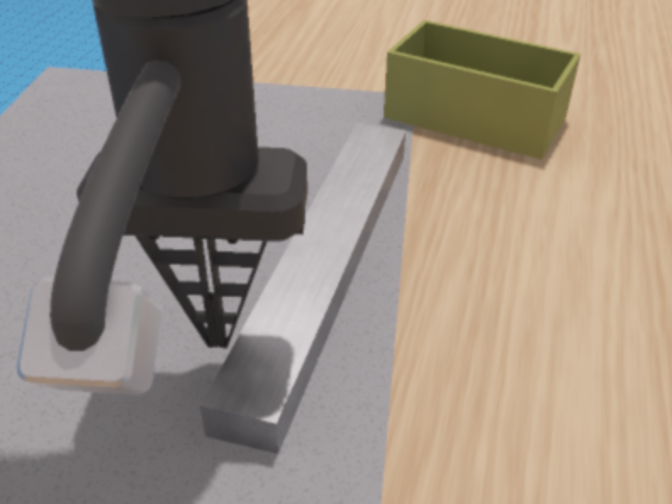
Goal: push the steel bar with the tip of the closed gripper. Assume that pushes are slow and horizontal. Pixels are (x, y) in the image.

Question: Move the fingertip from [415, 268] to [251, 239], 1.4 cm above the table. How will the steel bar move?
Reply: It slides, and turns clockwise by about 25° (seen from above).
